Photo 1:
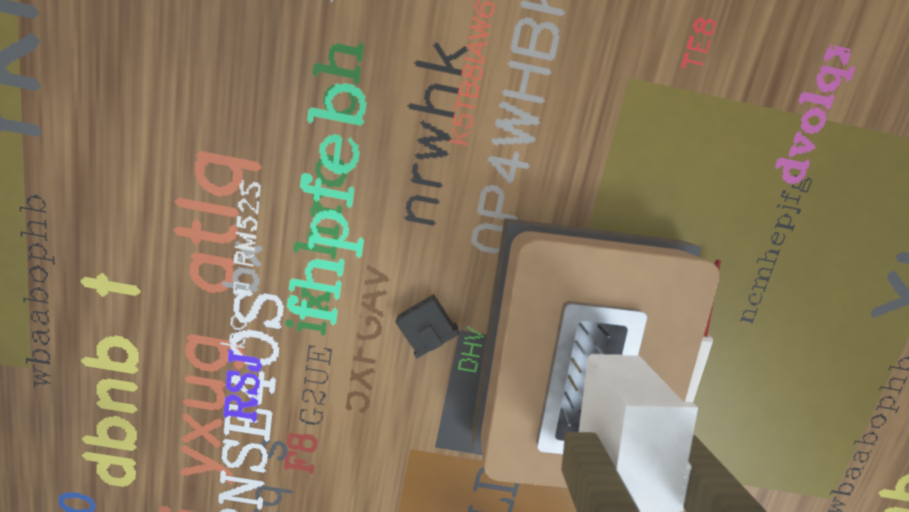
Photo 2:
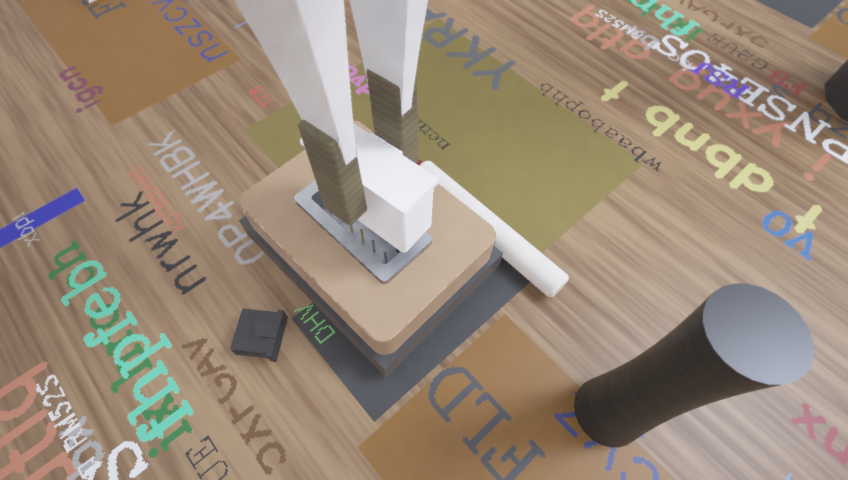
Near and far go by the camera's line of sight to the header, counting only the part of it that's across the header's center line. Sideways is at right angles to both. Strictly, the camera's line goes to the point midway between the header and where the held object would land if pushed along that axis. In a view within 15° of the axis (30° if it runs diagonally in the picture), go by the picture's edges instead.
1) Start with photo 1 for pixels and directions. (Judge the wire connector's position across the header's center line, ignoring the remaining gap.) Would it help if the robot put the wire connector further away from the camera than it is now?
No

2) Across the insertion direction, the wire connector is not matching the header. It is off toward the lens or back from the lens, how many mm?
Back from the lens, 5 mm.

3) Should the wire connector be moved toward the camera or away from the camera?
toward the camera

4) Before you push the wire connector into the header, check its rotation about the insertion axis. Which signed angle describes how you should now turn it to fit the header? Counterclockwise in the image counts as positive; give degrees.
-5°

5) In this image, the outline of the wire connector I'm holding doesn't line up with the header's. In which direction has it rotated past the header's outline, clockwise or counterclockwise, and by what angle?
Counterclockwise, 5°.

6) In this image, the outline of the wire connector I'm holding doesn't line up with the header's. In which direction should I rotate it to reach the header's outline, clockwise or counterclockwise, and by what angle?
Clockwise, 5°.
